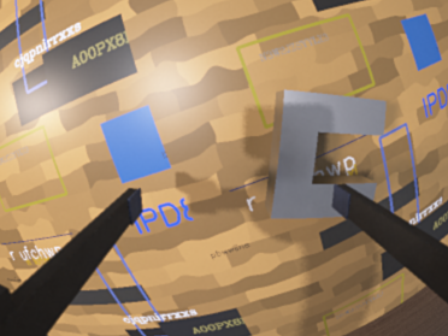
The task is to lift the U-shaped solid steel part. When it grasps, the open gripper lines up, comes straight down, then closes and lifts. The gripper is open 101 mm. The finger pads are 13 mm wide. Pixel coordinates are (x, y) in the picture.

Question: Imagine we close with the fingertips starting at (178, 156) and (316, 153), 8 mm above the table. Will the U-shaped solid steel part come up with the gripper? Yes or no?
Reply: Yes
